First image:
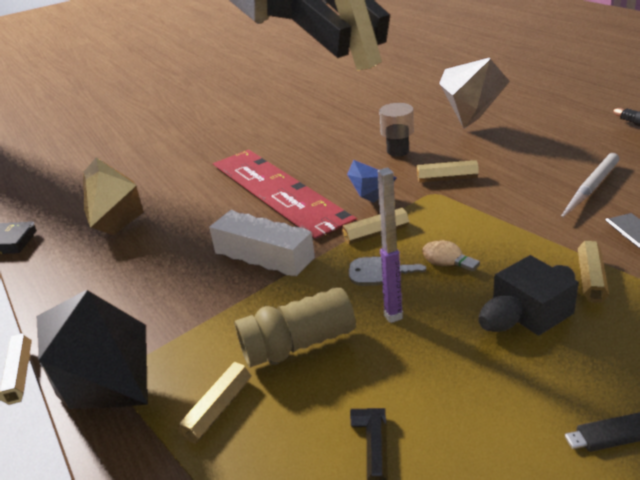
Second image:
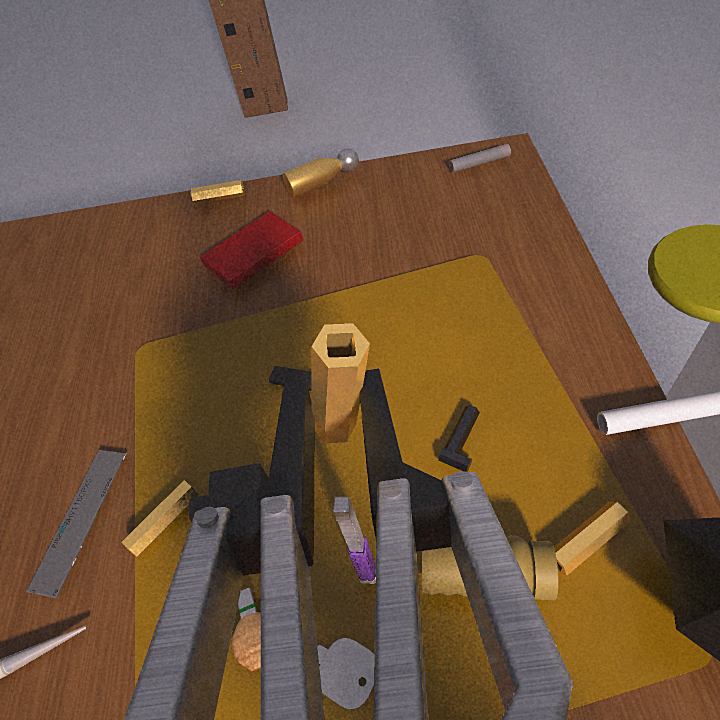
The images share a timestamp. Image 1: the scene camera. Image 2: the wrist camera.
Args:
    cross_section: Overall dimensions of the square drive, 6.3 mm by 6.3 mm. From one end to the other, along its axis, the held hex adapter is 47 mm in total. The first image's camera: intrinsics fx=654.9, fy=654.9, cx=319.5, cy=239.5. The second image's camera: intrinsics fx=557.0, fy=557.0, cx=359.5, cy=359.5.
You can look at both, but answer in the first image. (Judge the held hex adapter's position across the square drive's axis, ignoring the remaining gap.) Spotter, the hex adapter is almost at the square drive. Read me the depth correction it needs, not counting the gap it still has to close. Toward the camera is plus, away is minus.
-4.6 mm
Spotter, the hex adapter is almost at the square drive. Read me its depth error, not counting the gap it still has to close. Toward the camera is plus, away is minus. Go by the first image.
+4.6 mm
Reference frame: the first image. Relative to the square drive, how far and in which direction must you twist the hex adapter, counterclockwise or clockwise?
Twist it 11° clockwise.
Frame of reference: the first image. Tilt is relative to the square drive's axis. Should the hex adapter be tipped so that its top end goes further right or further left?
right
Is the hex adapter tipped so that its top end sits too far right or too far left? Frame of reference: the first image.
left
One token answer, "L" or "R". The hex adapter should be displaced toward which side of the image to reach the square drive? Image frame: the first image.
R
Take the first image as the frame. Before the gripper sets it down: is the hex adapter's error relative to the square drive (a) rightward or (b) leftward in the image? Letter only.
b
